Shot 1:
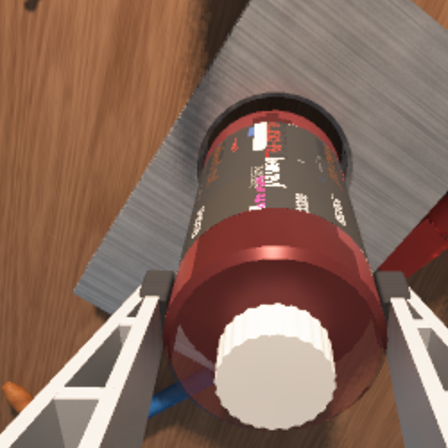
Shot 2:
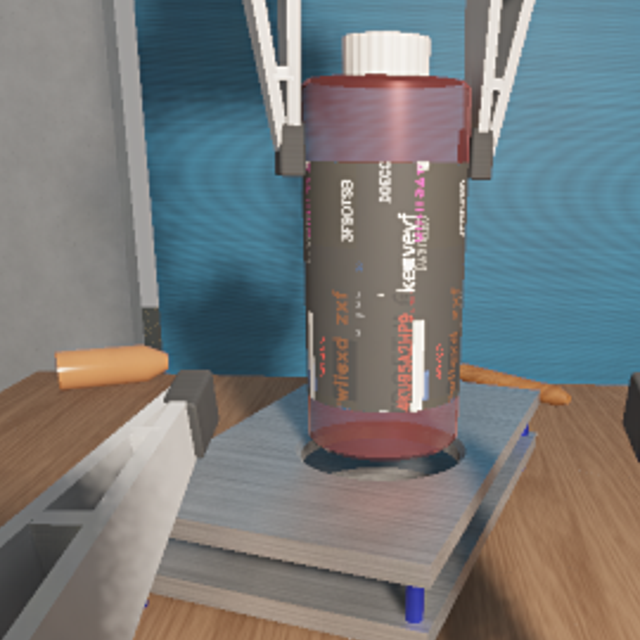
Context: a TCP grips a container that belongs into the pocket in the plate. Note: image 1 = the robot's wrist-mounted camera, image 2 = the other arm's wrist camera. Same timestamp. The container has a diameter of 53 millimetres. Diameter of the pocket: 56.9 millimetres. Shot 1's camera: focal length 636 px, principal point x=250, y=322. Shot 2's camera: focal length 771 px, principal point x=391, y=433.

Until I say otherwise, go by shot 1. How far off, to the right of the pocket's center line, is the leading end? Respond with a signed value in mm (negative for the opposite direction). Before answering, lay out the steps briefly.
Leading end at x=271, y=179, pocket at x=274, y=172
Gap along the axis ≈ 4.0 mm
Pushed straight in, it lands at x=271, y=175
Its miss has a component of 2.8 px to the left
Scale that way ≈ 2.55 px/mm
Offset = 2.8 / 2.55 = 1.1 mm
Final answer: -1.1
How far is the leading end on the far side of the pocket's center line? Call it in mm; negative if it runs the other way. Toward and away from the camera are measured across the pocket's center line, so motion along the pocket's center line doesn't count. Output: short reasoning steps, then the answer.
Shot 1: leading end at x=271, y=179, pocket at x=274, y=172
Shot 2: leading end at x=383, y=435, pocket at x=380, y=447
Let g be the gap along the axis, d the offset away from shot 1's camera, and s the offset to the right in shot 1
s ≈ -1.1 mm
In shot 1 it looks 2.3 mm out along the axis: 0.33 g + 0.94 d + 0.01 s = 2.3
In shot 2 it looks 4.2 mm out along the axis: 0.94 g + 0.34 d - 0.09 s = 4.2
Solving: g = 4.0 mm, d = 1.1 mm
Final answer: 1.1
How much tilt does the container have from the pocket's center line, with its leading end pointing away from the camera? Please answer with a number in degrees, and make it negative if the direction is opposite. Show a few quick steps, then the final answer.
If it were straight, the container would be seen about 20° from end-on
It's seen about 20° from end-on
Its back end leans 20 - 20 = 0°
Final answer: 0
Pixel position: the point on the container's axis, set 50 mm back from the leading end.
x=272, y=233
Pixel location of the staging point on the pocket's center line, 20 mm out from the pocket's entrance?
x=274, y=191
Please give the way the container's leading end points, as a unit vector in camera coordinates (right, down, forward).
[0.02, -0.54, 0.84]
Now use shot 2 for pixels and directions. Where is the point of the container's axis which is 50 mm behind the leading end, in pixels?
x=384, y=295
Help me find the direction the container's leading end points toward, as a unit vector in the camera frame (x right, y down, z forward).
[-0.01, 0.94, 0.34]
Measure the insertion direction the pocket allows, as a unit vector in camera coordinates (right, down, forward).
[-0.02, 0.94, 0.34]
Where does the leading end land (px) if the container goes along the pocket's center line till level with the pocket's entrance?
x=382, y=446
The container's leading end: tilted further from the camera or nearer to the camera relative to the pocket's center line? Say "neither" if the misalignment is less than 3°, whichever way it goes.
neither
